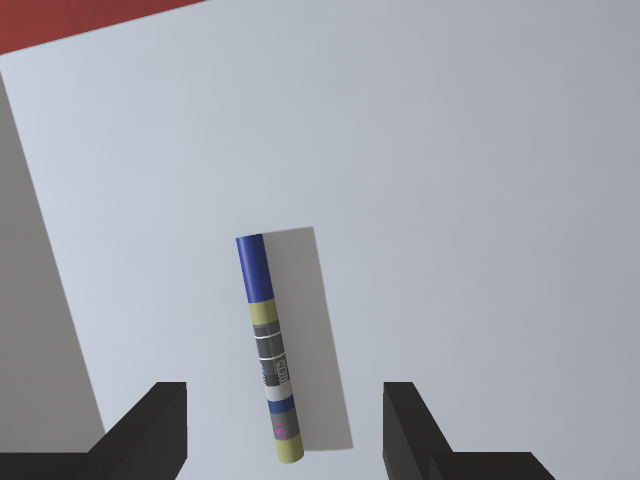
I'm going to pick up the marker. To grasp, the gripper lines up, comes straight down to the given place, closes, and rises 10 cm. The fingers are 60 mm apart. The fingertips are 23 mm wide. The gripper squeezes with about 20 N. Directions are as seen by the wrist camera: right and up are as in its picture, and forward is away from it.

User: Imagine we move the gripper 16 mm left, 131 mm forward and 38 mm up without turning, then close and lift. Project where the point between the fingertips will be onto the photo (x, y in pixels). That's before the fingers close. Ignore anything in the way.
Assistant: (277, 267)

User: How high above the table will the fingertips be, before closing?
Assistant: 3 mm

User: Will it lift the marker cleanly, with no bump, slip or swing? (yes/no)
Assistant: yes
